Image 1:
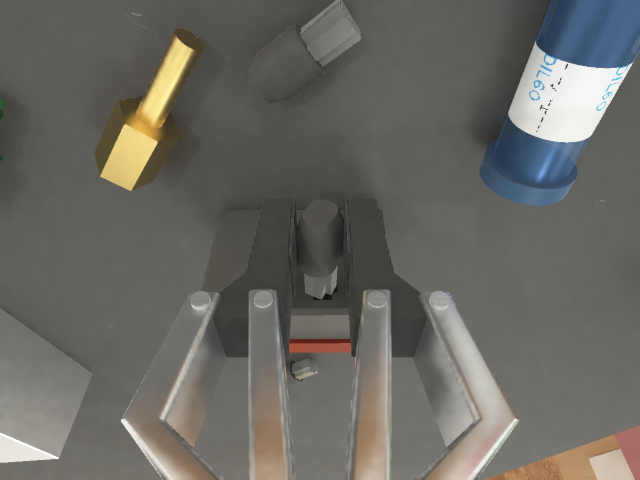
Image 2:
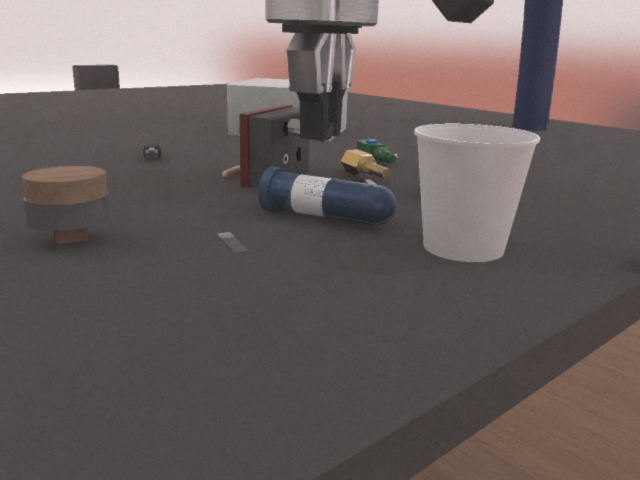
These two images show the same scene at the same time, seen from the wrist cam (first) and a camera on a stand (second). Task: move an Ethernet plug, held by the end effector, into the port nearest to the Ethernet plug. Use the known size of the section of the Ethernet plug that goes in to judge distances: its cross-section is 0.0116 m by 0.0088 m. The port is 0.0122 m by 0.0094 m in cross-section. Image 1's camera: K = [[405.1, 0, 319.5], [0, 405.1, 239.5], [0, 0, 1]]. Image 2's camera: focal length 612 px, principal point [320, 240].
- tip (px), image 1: [320, 285]
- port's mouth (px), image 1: [322, 286]
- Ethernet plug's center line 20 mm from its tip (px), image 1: [320, 249]
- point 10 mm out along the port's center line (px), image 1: [322, 270]
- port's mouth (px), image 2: [286, 128]
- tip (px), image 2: [290, 126]
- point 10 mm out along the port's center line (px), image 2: [296, 129]
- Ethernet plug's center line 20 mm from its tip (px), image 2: [312, 129]
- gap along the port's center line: 4 mm
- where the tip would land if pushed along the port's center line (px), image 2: [286, 126]
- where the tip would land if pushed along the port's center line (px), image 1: [320, 290]
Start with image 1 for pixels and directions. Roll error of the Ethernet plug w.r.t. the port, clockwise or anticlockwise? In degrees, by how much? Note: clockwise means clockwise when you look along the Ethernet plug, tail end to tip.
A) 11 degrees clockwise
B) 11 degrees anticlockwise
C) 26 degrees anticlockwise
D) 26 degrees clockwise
D
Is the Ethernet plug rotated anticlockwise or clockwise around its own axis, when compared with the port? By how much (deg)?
clockwise, 26 degrees
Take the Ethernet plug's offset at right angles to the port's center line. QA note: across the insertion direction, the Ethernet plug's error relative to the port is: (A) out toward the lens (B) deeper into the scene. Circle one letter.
A
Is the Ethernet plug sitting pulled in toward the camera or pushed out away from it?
Pulled in toward the camera, 2 mm.
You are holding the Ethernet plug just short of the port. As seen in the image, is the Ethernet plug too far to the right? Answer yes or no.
No
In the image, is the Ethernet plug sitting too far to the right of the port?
No
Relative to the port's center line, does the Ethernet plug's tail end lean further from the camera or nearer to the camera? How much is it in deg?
0 degrees
